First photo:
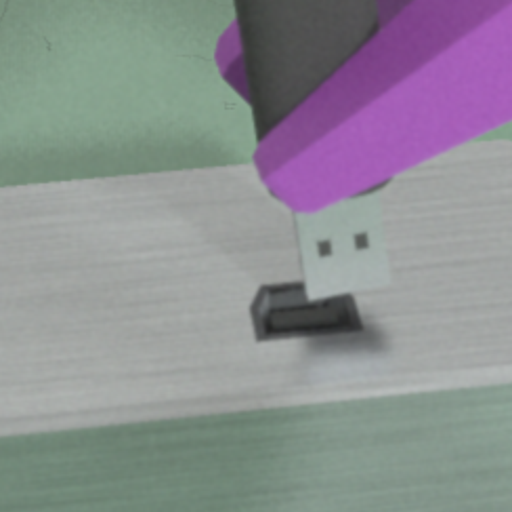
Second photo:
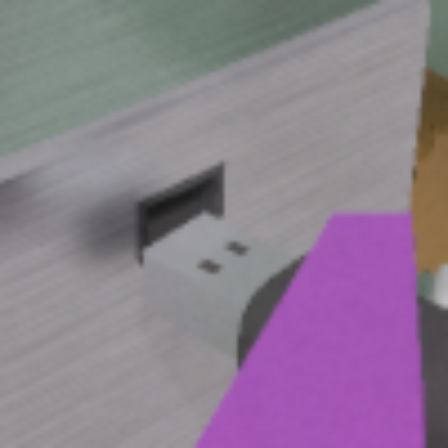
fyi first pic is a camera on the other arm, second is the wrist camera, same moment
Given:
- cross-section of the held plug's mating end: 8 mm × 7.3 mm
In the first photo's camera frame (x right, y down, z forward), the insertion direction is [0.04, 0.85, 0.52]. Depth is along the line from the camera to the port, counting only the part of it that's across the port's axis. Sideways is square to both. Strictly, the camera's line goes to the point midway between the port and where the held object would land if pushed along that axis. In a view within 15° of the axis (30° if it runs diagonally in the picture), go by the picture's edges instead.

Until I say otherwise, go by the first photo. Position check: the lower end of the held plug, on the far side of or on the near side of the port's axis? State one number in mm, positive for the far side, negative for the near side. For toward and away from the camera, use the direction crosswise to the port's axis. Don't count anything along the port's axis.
0.8
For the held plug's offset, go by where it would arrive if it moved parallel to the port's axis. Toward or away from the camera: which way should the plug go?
Toward the camera
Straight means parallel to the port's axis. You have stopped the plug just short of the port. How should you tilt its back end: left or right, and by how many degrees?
Right, 5.8°
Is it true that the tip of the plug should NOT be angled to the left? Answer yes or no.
no
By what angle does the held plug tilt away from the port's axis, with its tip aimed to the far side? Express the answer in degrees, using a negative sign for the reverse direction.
2.0
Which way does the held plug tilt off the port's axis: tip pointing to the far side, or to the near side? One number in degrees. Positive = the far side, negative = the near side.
2.0
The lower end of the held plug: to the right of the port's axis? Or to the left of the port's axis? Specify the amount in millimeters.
right, 4.0 mm
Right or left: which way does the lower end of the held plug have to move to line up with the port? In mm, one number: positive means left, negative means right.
4.0
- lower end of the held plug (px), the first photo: [343, 273]
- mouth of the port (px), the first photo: [303, 308]
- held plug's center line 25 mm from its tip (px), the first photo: [310, 46]
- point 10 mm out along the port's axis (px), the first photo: [300, 220]
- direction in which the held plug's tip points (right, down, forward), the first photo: [0.14, 0.83, 0.54]
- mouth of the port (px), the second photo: [180, 226]
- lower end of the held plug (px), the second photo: [172, 264]
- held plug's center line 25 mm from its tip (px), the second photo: [414, 390]
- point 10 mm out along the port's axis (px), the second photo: [260, 280]
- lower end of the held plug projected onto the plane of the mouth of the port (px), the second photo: [146, 245]
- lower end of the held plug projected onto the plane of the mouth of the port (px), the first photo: [344, 303]
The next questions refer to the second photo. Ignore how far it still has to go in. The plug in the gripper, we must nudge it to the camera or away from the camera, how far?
Away from the camera, 2.6 mm.
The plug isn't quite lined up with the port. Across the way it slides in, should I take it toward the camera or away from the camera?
away
